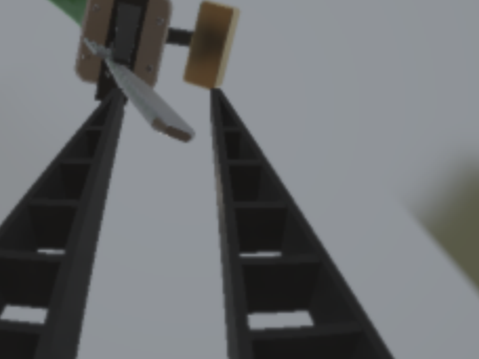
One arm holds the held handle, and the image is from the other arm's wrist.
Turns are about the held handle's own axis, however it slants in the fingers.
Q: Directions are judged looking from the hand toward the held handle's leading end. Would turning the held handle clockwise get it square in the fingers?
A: yes
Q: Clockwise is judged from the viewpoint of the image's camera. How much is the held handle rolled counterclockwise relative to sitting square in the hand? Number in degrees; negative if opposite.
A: -16
